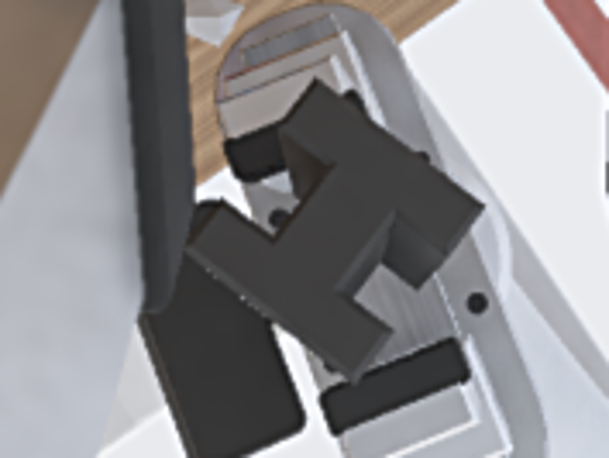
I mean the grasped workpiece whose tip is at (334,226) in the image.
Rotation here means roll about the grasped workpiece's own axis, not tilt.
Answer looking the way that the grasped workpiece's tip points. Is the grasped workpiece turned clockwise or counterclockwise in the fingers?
clockwise
